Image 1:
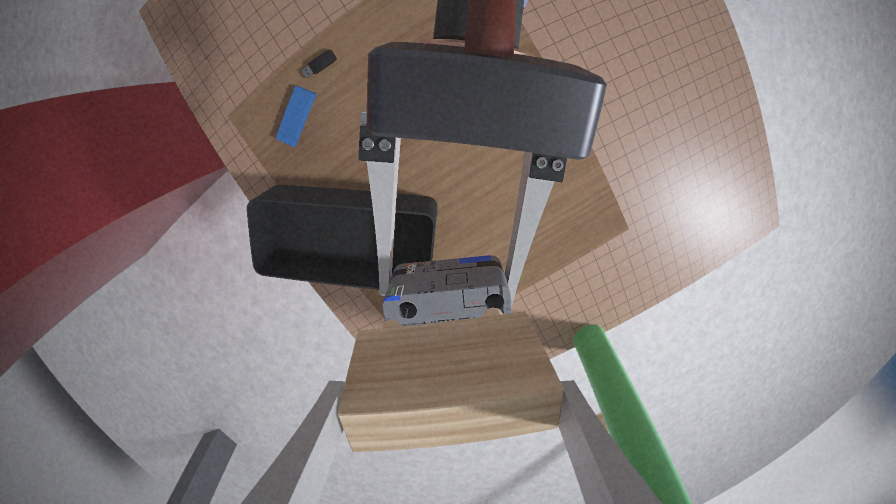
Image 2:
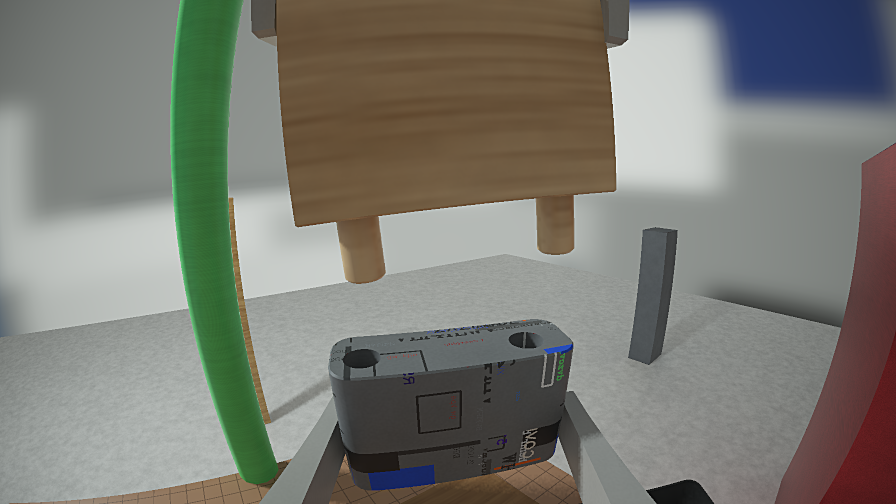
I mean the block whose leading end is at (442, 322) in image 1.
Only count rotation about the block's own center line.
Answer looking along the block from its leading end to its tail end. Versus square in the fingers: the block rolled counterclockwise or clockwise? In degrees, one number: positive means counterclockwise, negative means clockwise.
-5

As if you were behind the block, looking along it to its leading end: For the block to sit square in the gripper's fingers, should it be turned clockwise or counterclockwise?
clockwise

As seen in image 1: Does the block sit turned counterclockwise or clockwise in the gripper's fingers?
counterclockwise

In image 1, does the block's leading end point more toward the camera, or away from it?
away

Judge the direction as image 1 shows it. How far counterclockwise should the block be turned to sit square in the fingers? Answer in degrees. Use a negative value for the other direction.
-5
